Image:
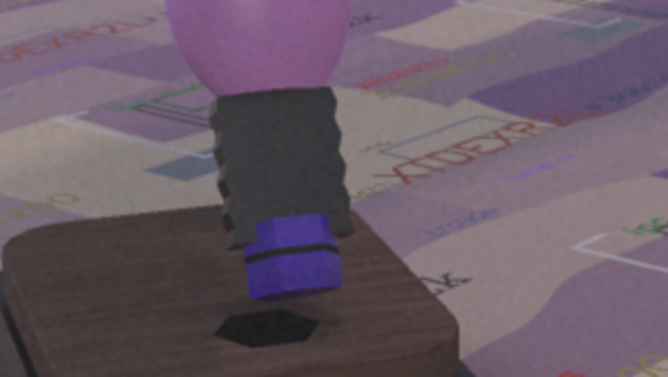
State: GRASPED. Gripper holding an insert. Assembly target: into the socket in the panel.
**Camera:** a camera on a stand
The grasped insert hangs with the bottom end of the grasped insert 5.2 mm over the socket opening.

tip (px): (297, 294)
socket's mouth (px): (267, 328)
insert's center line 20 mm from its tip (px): (280, 169)
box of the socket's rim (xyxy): [214, 309, 318, 347]
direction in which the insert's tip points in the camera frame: [0.14, 0.96, -0.26]
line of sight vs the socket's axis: 69.1°
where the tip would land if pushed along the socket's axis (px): (297, 325)
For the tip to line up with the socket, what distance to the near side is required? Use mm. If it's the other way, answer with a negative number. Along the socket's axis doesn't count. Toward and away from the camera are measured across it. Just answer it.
+0.9
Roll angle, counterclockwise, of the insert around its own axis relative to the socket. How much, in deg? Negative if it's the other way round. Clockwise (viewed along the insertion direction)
0.0
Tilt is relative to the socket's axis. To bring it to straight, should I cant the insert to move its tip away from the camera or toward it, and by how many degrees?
Tip away from the camera, 26.3°
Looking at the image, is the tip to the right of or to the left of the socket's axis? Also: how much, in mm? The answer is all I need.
4.9 mm right
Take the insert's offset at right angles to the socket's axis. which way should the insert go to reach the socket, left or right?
left
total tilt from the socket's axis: 26.9°
